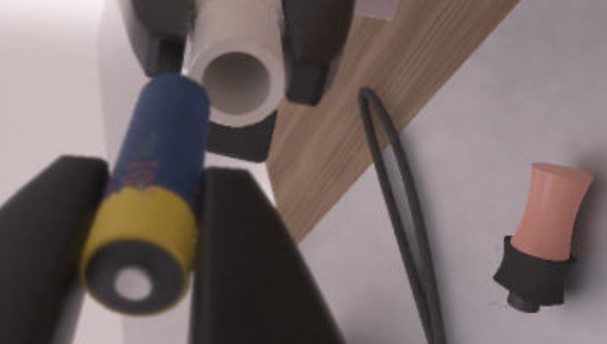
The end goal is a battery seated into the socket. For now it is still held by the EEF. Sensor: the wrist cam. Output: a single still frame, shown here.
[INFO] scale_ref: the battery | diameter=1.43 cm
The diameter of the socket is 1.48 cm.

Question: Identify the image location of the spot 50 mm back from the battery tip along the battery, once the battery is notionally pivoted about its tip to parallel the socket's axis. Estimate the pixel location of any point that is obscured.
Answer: (142, 292)

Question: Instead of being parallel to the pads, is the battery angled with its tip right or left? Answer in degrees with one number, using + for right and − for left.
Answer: 1.2

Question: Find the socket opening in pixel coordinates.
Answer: (236, 84)

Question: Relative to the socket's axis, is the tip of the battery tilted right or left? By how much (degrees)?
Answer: Right, 1.2 degrees

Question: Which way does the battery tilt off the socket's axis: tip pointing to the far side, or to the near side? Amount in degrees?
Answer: Far side, 2.5 degrees

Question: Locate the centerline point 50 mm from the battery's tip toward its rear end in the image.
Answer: (134, 279)

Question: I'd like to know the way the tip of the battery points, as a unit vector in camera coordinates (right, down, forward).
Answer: [0.02, -0.54, 0.84]

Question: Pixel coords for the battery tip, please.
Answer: (174, 106)
